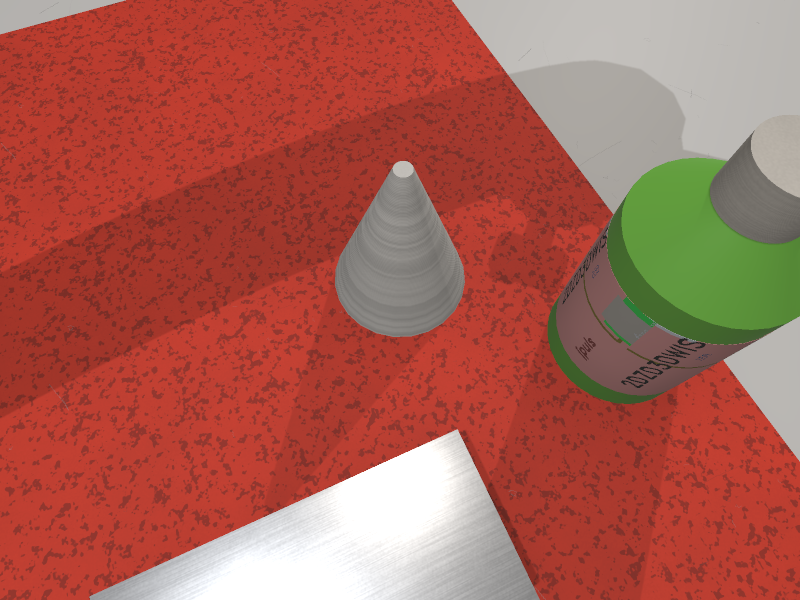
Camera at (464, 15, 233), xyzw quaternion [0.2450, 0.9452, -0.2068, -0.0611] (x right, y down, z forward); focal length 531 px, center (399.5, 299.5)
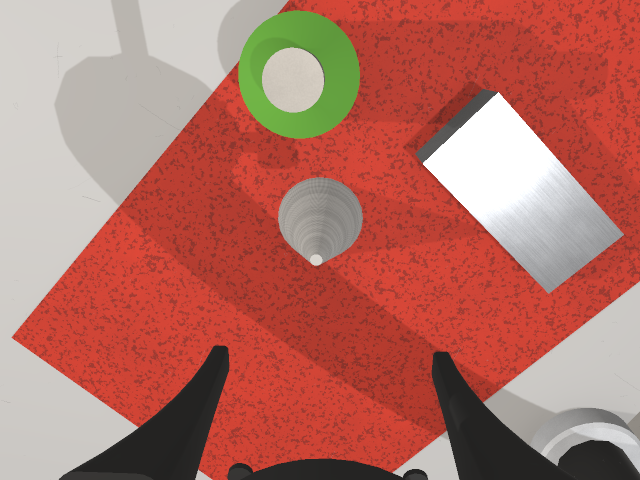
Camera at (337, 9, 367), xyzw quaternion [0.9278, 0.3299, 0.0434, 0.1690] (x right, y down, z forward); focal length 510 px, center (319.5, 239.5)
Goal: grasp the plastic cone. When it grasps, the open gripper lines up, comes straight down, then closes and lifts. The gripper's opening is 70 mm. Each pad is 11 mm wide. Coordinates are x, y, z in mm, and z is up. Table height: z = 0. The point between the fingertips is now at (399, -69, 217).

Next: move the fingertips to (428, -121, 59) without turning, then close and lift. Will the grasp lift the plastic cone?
No

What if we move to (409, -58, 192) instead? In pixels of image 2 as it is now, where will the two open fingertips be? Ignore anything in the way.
(279, 316) and (460, 321)

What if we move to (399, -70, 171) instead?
(248, 300) and (412, 304)

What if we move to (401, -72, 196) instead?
(241, 336) and (423, 341)

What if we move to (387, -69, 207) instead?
(207, 324) and (402, 329)
